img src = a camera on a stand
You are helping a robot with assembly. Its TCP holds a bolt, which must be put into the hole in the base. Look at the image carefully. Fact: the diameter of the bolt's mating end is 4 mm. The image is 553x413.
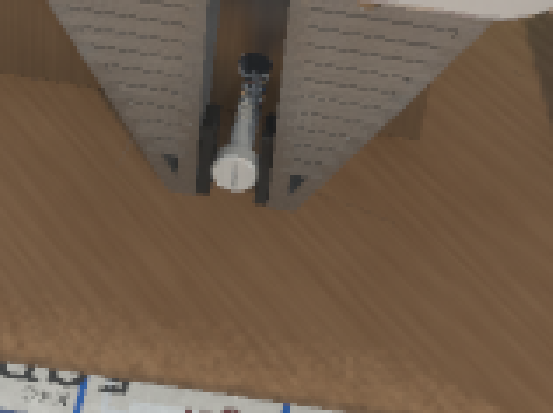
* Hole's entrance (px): (255, 66)
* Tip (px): (256, 80)
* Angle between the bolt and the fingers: 89.9°
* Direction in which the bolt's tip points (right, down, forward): [0.19, -0.64, 0.74]
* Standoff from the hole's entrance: 3.4 mm
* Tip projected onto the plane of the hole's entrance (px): (259, 68)
